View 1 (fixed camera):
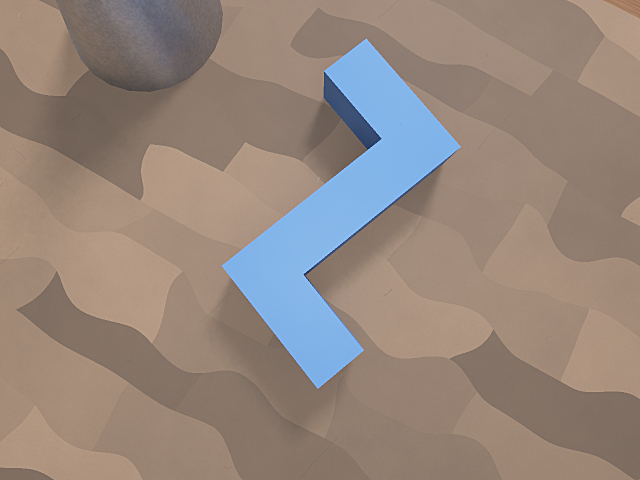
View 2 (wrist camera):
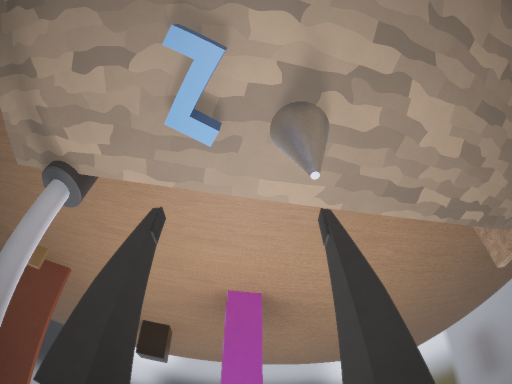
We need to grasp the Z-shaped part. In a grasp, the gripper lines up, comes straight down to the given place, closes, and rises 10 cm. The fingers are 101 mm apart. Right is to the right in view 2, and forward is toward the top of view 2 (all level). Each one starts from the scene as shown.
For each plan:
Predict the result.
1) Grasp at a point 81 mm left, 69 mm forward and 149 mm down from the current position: A finger hits the Z-shaped part on the way in.
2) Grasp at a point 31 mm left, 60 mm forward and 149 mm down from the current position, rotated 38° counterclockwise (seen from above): A finger hits the Z-shaped part on the way in.
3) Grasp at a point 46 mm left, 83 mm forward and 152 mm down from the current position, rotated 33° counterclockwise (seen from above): It's held firmly, and lifts cleanly.
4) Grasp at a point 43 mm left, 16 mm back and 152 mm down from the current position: It slips out as the fingers close.
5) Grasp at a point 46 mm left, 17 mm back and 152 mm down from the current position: It slips out as the fingers close.
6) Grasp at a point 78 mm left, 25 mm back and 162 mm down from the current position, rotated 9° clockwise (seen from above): It slips out as the fingers close.
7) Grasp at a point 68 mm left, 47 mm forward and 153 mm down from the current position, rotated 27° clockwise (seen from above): It's held firmly, and lifts cleanly.
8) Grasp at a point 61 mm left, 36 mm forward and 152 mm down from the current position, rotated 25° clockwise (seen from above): It's held firmly, and lifts cleanly.
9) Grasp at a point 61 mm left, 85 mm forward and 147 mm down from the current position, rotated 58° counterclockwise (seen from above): It's held firmly, and lifts cleanly.
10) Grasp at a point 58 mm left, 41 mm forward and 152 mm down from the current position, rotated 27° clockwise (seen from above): It's held firmly, and lifts cleanly.
